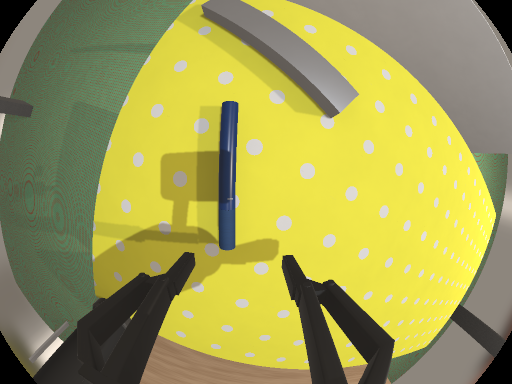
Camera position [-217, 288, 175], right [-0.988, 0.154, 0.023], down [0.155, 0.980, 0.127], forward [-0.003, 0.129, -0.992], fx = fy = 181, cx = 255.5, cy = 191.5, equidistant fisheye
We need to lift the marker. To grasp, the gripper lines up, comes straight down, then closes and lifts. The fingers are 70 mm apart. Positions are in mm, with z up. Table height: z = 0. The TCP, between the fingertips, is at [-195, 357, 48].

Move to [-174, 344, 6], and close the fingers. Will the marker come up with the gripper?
Yes

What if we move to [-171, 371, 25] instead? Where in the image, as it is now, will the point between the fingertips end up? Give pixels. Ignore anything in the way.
[216, 264]

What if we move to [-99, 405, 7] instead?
[170, 284]

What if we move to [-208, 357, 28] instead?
[253, 248]

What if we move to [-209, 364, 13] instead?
[255, 247]

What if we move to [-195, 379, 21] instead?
[243, 267]

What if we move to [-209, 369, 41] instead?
[257, 267]

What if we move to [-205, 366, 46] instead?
[251, 268]
